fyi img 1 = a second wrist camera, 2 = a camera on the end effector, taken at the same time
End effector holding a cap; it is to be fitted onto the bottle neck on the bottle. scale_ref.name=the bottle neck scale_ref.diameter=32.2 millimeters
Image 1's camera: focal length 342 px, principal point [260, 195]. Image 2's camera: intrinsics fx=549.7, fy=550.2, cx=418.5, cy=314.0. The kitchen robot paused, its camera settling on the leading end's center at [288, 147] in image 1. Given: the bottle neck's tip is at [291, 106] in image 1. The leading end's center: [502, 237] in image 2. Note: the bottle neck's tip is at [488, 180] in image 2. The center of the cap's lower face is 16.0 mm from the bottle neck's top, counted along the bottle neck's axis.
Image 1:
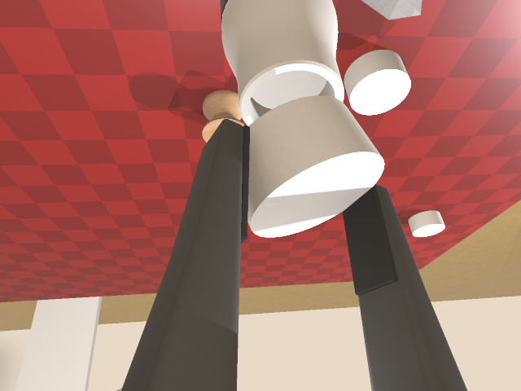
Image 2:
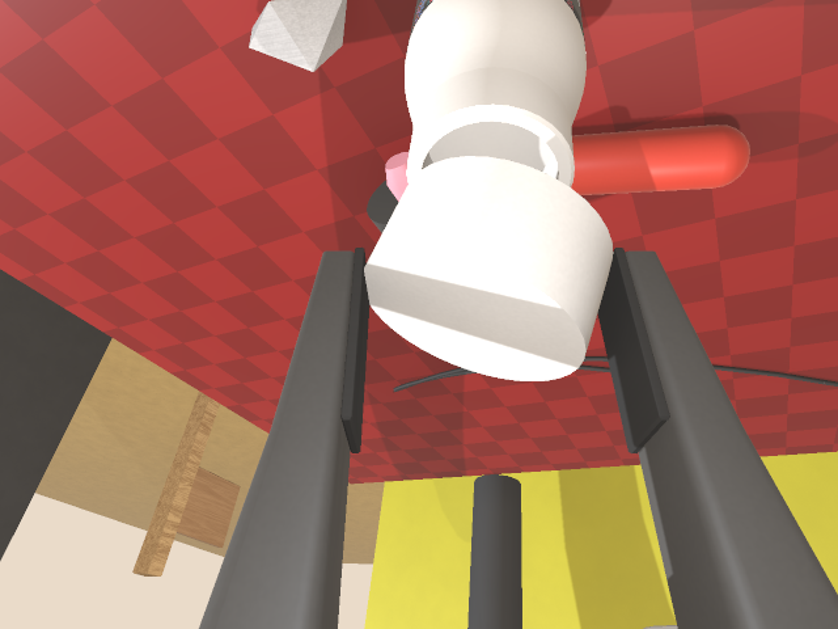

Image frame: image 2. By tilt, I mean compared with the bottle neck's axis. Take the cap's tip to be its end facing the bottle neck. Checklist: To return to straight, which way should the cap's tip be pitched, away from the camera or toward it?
The tip should be pitched 6° away from the camera.

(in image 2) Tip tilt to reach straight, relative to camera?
6° away from the camera.

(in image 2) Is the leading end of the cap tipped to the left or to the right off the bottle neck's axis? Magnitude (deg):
17° right

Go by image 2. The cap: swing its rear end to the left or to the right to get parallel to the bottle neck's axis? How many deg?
17° right

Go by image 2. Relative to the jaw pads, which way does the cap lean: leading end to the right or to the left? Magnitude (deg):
22° right

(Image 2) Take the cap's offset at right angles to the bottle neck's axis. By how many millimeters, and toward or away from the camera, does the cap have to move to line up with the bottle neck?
1 mm away from the camera.
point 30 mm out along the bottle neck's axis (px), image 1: [306, 189]
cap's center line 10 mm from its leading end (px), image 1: [304, 175]
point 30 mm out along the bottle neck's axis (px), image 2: [483, 305]
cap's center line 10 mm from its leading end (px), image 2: [483, 283]
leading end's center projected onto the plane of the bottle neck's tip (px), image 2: [503, 175]
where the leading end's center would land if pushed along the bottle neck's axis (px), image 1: [281, 106]

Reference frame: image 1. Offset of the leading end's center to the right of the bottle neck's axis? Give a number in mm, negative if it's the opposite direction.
-3

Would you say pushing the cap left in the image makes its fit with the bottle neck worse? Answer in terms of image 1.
Yes

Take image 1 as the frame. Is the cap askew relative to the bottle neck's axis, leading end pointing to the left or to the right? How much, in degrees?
17° left

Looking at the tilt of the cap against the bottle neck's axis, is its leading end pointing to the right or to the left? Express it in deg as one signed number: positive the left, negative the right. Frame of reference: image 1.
+17
